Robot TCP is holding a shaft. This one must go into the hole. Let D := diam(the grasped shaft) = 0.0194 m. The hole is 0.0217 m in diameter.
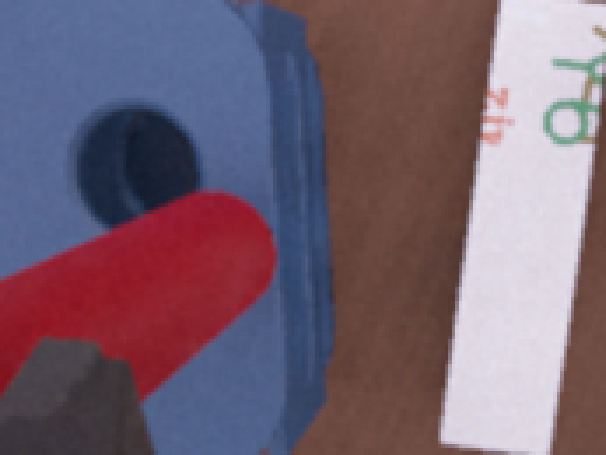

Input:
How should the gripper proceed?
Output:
Swing the shaft's back end 4° up in the image and 3° towards the camera, pivoting on its tip. Shift the shaft 15 mm up in the image and 11 mm away from the camera. Then push it straight in.
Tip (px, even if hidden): (219, 250)
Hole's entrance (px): (132, 174)
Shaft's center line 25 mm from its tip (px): (159, 289)
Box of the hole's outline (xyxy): [72, 106, 196, 241]
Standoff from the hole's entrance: 1 mm
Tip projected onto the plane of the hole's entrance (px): (220, 249)
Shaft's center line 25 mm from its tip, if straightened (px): (164, 275)
